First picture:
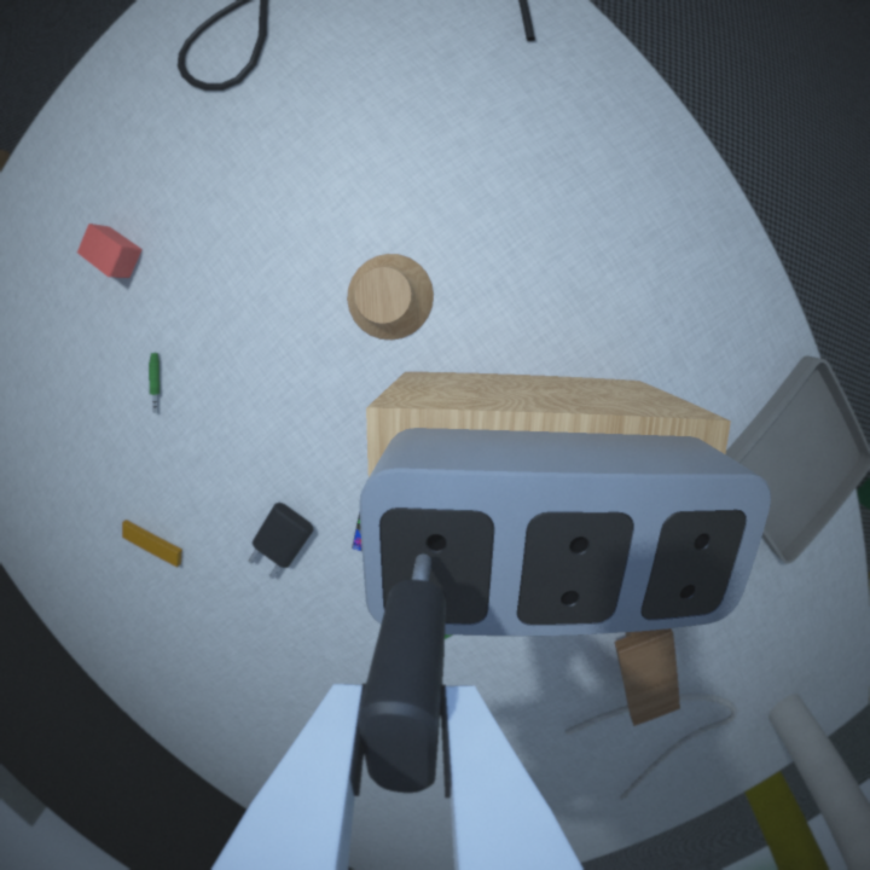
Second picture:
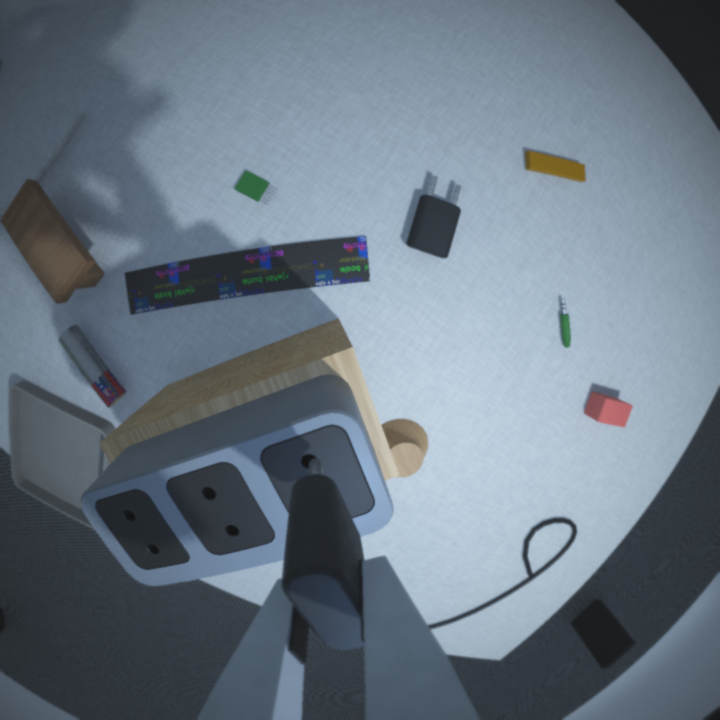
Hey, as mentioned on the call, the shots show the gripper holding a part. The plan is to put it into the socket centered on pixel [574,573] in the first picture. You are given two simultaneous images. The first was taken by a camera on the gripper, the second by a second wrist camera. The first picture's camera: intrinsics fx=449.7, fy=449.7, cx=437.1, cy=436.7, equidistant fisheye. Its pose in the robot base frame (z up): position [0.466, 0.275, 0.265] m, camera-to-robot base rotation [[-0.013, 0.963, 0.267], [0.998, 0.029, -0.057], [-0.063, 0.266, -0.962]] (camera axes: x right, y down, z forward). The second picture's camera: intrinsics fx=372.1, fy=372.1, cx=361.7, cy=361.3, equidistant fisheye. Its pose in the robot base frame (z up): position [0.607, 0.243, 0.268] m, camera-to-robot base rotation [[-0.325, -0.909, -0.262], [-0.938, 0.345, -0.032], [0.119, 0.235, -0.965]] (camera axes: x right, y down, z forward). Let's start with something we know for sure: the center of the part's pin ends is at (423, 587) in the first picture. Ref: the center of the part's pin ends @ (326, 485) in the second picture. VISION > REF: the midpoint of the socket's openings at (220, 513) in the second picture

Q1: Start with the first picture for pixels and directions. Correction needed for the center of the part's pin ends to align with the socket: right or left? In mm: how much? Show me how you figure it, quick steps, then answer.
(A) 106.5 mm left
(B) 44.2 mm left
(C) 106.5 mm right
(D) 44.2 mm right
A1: Tip at (423, 587), socket at (574, 573)
Gap along the axis ≈ 6.4 mm
Pushed straight in, it lands at (425, 575)
Its miss has a component of 149.8 px left
Scale that way ≈ 3.39 px/mm
Offset = 149.8 / 3.39 = 44.2 mm
Answer: D
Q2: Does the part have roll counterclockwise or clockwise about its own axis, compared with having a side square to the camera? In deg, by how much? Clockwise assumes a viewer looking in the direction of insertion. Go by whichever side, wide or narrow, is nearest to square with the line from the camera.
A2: counterclockwise, 7 degrees
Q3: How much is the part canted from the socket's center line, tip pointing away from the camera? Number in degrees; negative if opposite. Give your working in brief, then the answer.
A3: If it were straight, the part would be seen about 35° from end-on
It's seen about 36° from end-on
Its rear end leans 36 - 35 = 1° away from the camera, so its tip points towards the camera
Answer: -1
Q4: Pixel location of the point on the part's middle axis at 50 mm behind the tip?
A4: (402, 729)
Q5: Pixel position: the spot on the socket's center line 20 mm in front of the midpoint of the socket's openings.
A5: (589, 613)
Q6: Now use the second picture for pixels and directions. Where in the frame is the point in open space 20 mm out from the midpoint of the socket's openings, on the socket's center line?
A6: (208, 546)
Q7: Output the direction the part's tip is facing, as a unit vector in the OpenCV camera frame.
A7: [-0.11, -0.22, 0.97]
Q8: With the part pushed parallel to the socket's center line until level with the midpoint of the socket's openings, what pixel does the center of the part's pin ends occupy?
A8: (325, 476)
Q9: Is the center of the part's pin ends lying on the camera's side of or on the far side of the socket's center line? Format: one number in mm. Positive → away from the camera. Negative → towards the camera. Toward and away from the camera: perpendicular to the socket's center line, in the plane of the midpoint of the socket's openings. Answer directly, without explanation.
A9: -26.0
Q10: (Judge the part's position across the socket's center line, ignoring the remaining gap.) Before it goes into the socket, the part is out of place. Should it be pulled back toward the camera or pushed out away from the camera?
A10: Pushed out
